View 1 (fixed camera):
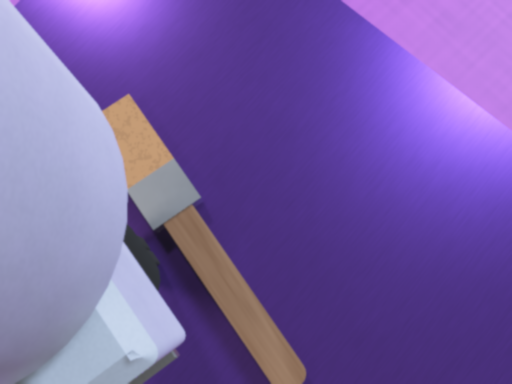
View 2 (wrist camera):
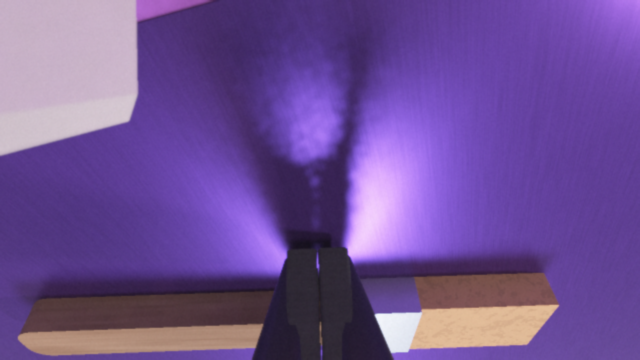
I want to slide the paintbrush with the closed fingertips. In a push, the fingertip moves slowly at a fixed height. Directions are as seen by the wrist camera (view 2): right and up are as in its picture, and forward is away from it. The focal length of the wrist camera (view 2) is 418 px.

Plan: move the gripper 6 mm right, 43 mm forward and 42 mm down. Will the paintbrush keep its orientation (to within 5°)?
No.

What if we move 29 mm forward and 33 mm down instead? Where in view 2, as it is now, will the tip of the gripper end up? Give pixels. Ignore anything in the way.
[318, 337]
